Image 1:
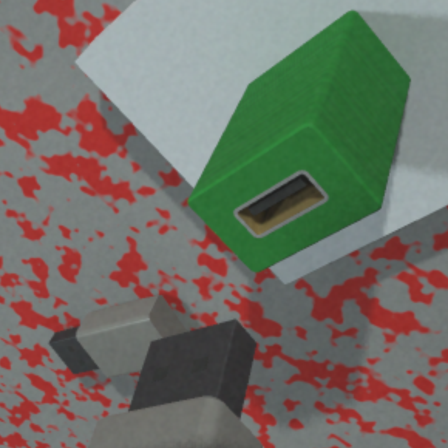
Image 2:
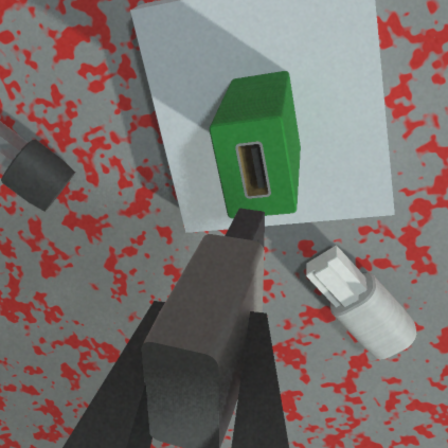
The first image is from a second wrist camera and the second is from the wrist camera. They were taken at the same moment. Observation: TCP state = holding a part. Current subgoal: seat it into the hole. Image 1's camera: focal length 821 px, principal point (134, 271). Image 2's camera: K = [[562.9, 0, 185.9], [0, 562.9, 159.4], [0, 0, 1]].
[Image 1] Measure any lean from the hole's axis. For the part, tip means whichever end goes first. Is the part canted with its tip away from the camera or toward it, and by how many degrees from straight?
Tip toward the camera, 5°

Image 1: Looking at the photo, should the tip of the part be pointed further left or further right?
It should be pointed further right.

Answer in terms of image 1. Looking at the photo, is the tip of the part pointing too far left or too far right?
It's pointing too far left.

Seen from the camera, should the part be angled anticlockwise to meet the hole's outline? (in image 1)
Yes

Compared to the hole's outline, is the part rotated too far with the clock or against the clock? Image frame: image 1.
with

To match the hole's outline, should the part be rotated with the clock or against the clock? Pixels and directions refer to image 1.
against

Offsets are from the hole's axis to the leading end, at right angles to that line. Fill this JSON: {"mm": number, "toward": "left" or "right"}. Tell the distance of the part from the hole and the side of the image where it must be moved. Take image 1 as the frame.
{"mm": 3, "toward": "right"}

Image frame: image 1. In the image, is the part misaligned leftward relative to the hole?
Yes

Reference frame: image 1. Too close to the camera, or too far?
Too close.
